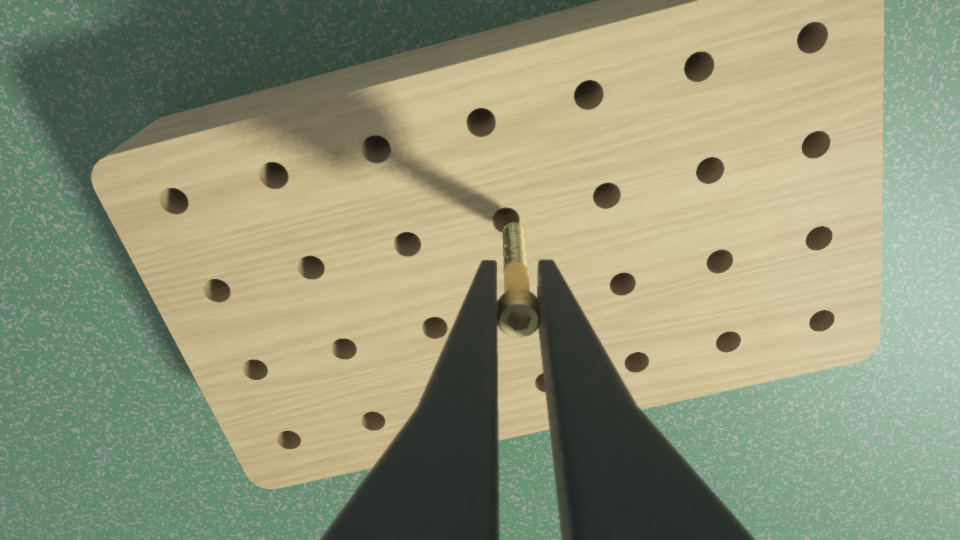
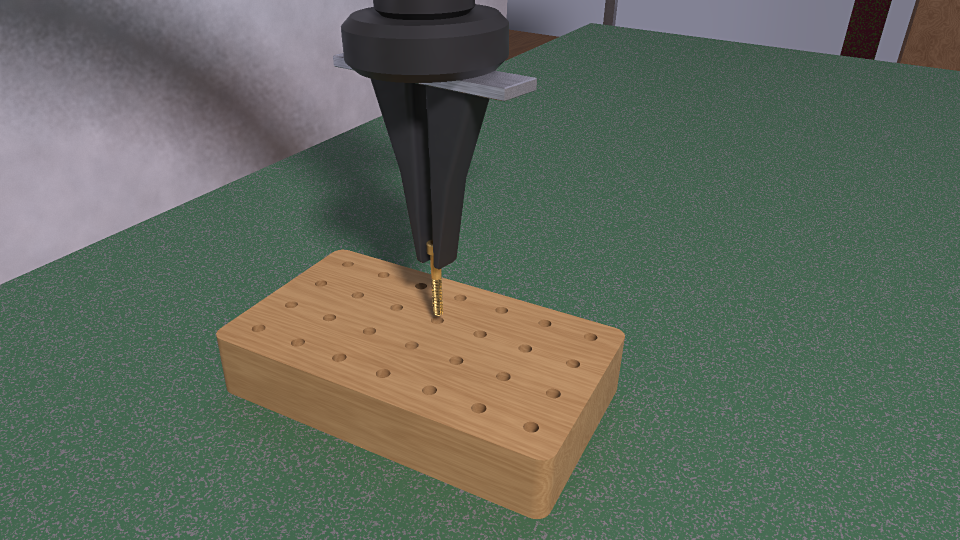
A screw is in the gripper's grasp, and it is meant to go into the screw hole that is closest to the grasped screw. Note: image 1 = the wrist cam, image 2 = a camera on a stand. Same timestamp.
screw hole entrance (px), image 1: x=506, y=220
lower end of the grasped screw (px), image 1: x=513, y=232
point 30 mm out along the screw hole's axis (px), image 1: x=514, y=269
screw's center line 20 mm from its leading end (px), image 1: x=515, y=265
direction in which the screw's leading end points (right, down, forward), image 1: [0.02, -0.46, 0.89]
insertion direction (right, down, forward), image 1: [-0.03, -0.45, 0.89]
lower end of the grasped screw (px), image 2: x=438, y=313
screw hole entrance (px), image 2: x=437, y=320
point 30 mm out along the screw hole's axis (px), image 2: x=437, y=276
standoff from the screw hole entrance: 6.2 mm
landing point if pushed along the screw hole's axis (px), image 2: x=438, y=322
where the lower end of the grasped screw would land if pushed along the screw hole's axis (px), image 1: x=511, y=223

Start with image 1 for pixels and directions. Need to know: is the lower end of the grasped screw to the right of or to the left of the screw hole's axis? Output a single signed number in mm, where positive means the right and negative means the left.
1.4

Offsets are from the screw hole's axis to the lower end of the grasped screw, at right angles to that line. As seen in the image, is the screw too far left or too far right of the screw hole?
Too far right

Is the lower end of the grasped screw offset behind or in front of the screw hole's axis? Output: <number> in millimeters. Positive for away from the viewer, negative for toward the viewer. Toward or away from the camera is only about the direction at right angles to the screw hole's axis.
1.1

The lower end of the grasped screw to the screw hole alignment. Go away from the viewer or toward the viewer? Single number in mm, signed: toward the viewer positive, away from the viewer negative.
1.1

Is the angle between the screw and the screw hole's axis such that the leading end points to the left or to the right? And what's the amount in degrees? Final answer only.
3° right

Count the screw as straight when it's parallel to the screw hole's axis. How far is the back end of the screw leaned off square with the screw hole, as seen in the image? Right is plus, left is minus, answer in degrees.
-3°
